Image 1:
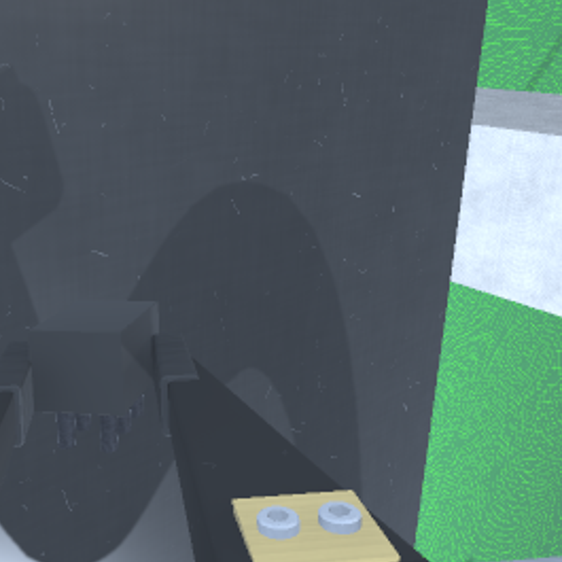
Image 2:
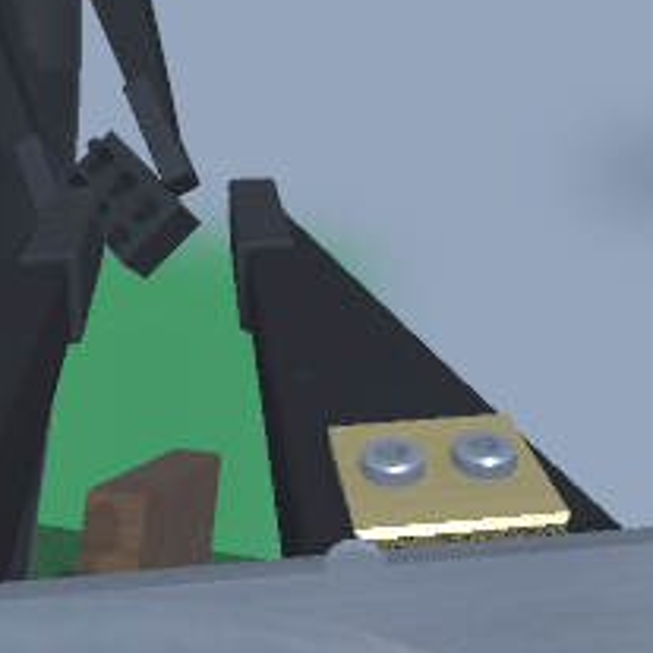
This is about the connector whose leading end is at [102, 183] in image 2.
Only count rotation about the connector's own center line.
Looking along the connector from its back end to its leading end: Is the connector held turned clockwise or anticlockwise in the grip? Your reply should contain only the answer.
Clockwise
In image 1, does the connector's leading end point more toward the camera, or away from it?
Away
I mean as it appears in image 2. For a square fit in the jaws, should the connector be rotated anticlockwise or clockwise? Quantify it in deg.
18.2° clockwise
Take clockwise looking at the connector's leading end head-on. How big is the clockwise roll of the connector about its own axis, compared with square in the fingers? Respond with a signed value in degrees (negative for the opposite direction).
-18.2
